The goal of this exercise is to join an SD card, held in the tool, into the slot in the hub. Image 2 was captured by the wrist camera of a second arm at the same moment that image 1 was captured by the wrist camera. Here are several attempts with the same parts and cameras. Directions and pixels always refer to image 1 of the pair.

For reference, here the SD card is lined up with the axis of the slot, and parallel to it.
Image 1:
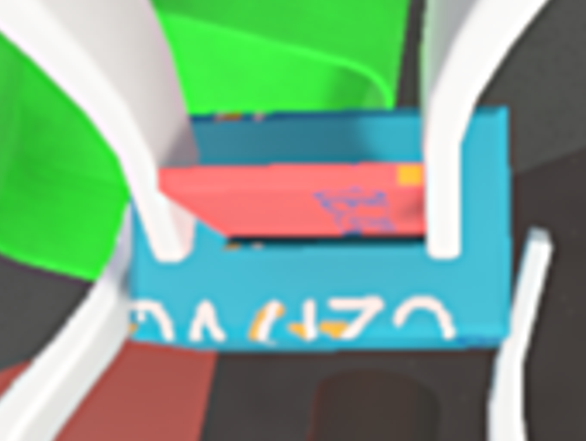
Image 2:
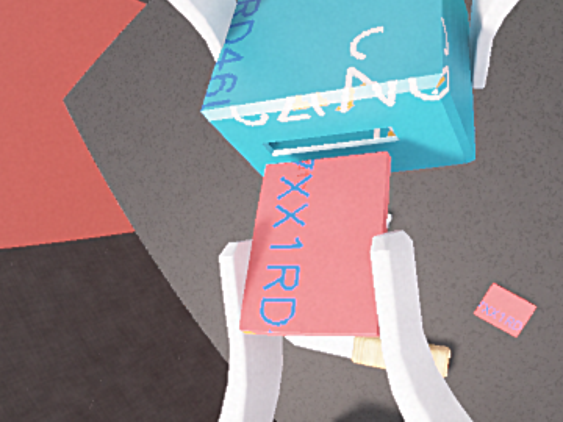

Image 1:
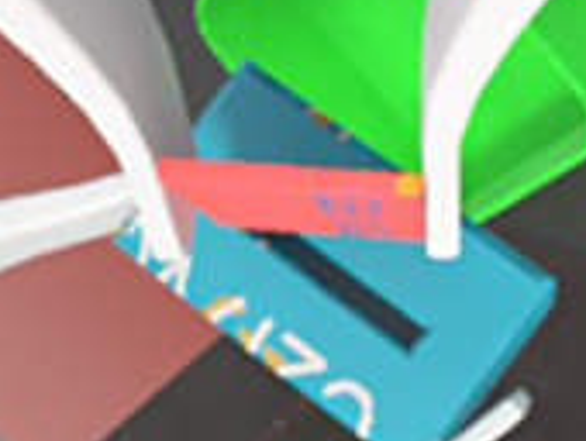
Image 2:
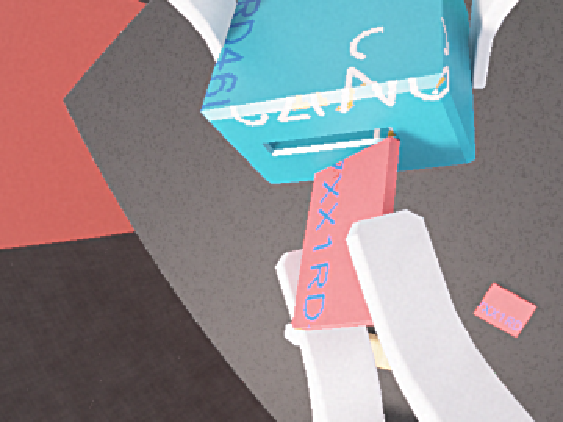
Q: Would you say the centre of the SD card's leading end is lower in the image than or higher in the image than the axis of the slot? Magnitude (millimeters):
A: higher, 5.6 mm

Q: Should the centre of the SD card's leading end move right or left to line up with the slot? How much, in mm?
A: right, 0.2 mm

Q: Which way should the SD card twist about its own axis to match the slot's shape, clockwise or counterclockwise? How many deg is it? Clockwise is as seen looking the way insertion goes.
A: clockwise, 32°

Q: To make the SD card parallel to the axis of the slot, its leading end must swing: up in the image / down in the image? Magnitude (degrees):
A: 0°
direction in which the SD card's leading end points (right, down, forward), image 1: [0.02, 0.15, 0.99]

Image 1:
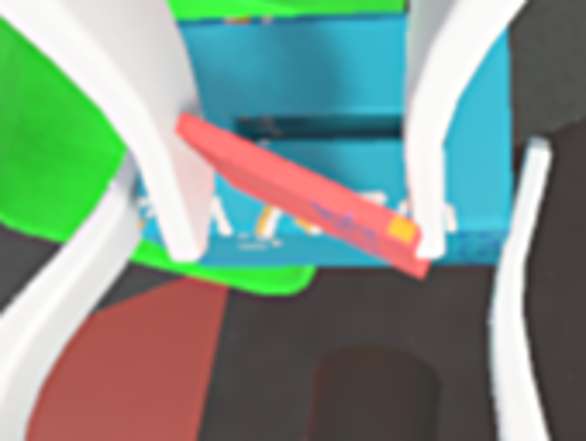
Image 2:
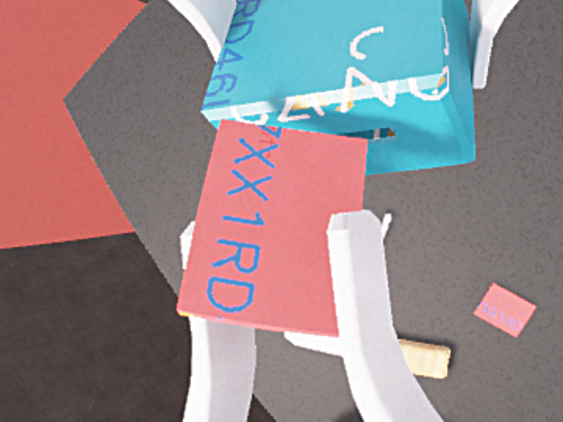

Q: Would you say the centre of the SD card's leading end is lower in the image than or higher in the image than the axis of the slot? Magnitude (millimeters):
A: lower, 12.8 mm

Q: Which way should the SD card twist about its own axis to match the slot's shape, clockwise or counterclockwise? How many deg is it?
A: counterclockwise, 26°

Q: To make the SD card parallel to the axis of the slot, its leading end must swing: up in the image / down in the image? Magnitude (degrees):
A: 0°
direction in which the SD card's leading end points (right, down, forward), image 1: [0.02, 0.15, 0.99]

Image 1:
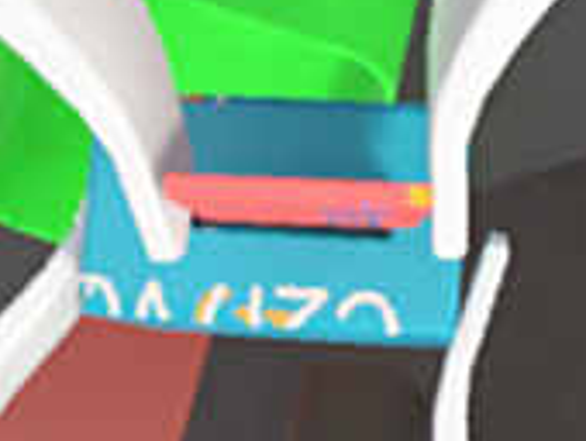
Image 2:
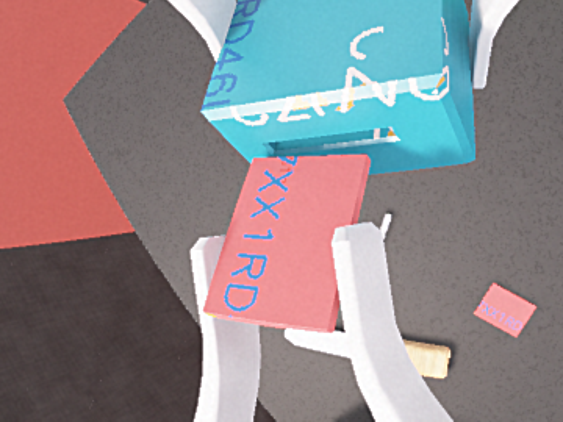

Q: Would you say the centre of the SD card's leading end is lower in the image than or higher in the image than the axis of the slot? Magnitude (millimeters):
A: lower, 0.1 mm

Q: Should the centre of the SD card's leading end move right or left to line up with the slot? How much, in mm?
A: left, 3.6 mm

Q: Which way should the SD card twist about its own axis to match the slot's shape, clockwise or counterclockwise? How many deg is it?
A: clockwise, 1°

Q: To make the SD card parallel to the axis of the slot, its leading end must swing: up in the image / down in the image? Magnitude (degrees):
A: down, 4°
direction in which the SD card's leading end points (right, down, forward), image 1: [-0.08, 0.08, 0.99]

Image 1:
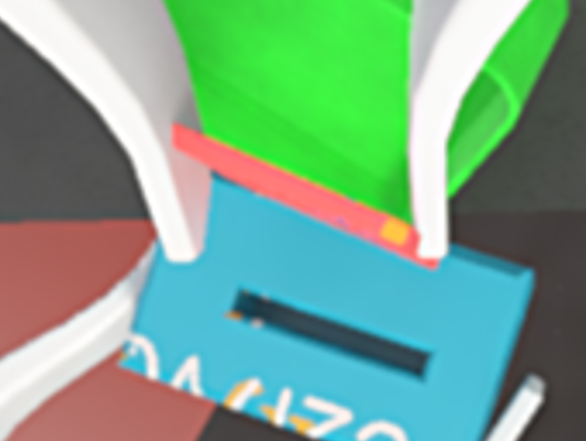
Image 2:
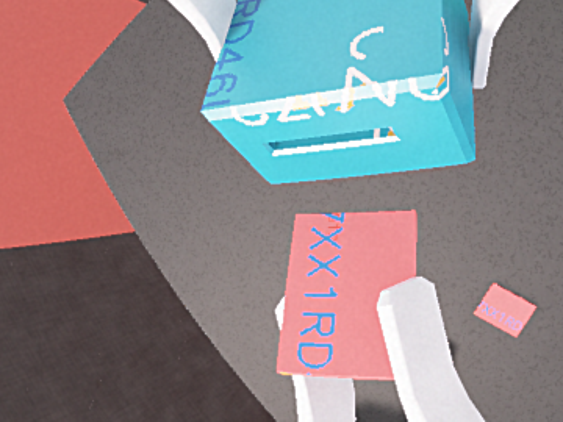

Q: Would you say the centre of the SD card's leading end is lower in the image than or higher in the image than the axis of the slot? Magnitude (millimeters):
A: higher, 12.8 mm

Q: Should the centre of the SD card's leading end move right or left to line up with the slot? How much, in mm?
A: left, 3.1 mm

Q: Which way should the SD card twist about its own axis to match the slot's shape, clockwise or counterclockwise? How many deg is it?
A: counterclockwise, 6°

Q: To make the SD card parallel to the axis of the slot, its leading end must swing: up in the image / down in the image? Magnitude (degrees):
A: 0°
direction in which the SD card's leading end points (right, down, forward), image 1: [0.08, 0.12, 0.99]

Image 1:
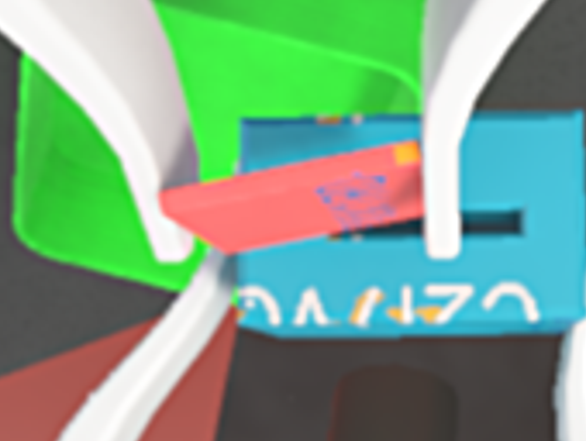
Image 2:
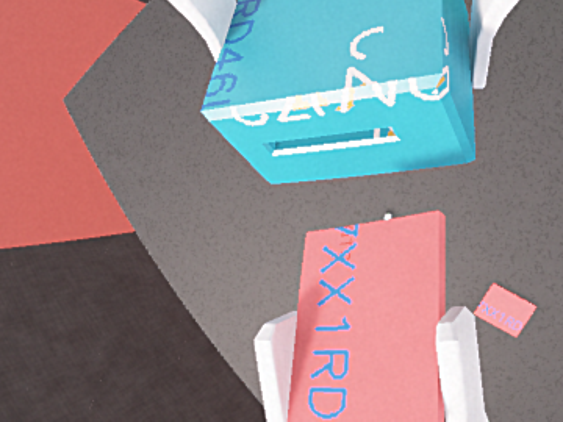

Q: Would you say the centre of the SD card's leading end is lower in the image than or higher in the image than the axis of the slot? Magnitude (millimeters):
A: lower, 2.7 mm

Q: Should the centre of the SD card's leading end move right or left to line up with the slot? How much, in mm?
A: right, 10.7 mm

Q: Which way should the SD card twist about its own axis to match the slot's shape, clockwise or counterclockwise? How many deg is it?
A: clockwise, 10°

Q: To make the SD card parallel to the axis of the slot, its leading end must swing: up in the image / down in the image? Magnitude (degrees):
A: 0°
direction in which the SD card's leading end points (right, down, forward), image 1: [0.02, 0.15, 0.99]
